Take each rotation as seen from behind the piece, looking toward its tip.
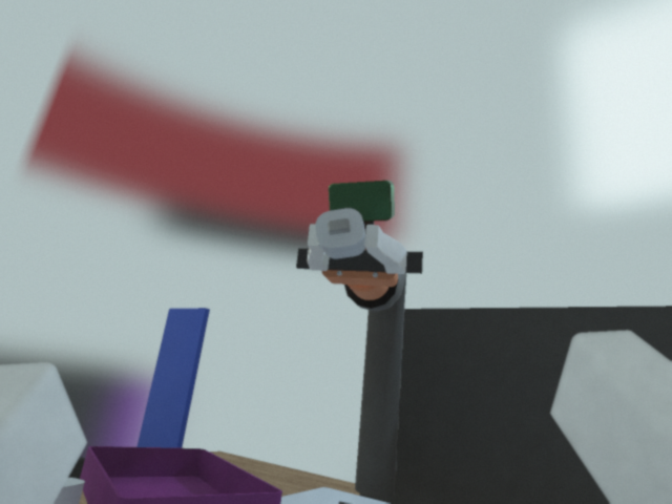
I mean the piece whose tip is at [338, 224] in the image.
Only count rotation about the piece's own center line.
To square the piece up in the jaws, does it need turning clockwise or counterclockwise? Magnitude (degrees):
counterclockwise, 12 deg
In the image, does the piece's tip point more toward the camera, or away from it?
toward
